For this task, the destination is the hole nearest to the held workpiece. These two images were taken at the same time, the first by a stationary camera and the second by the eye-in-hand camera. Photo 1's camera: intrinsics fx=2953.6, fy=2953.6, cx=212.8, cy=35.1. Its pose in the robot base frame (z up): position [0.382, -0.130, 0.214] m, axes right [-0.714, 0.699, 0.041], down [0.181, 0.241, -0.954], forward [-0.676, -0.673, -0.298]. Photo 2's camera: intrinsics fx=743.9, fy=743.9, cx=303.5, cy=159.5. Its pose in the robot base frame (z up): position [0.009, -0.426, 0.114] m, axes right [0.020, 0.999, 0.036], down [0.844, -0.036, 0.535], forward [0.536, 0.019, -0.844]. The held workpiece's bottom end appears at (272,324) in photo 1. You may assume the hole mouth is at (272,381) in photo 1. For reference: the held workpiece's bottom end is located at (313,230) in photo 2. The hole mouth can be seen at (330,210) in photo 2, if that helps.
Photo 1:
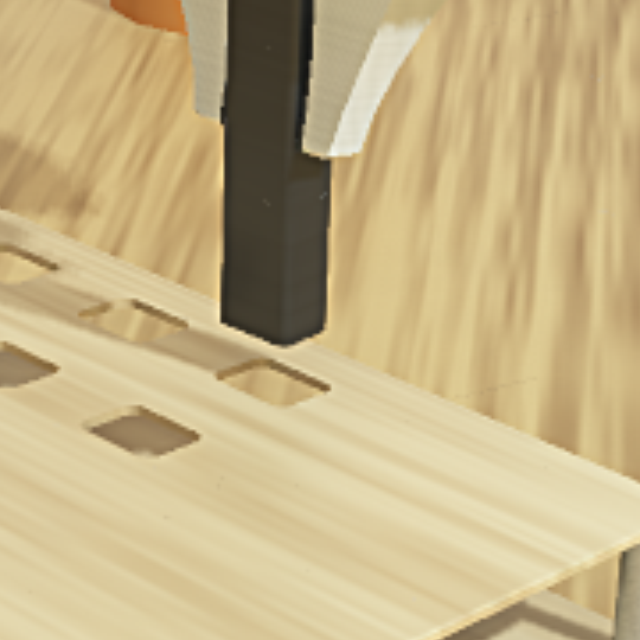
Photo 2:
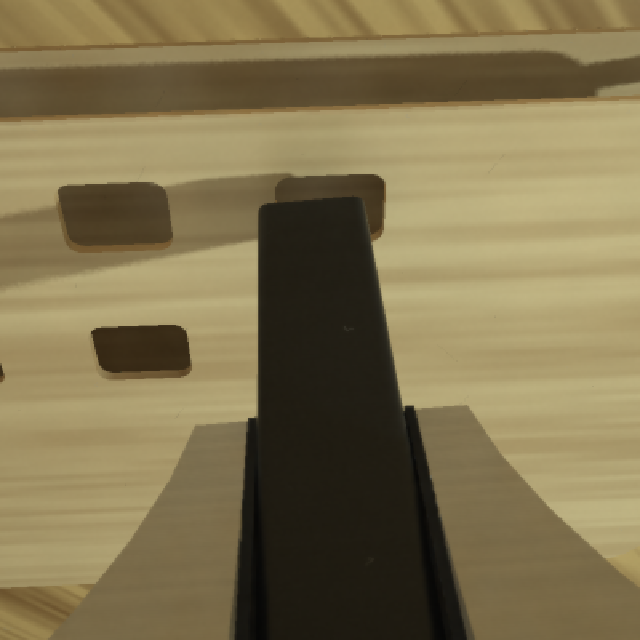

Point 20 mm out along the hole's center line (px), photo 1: (278,262)
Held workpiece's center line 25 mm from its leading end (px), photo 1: (277,176)
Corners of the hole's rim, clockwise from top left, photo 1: (207,375), (263,355), (337,388), (281,409)
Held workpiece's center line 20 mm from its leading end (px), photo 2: (323,343)
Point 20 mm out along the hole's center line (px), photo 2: (340,305)
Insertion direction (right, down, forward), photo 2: [-0.04, -0.54, 0.84]
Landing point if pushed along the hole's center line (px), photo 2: (310,197)
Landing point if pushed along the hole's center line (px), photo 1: (270,371)
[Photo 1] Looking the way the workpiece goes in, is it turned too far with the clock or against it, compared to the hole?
Against it
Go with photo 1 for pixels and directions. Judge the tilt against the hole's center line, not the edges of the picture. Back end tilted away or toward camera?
toward
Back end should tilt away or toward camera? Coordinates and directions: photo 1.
away
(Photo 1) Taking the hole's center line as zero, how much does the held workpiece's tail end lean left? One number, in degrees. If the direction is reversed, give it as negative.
1
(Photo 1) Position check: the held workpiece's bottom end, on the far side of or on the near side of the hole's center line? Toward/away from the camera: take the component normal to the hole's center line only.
Far side
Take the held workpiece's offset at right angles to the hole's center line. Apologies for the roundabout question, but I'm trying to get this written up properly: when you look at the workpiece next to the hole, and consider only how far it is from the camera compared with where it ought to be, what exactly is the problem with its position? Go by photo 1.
It's too far from the camera
